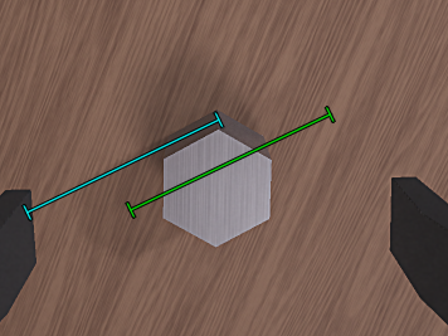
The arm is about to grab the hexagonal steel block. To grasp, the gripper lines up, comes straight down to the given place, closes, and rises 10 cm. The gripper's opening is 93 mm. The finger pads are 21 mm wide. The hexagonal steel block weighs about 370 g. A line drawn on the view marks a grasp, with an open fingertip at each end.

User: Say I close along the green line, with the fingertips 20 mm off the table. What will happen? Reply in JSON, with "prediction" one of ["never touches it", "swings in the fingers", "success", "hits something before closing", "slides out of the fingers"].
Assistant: {"prediction": "success"}
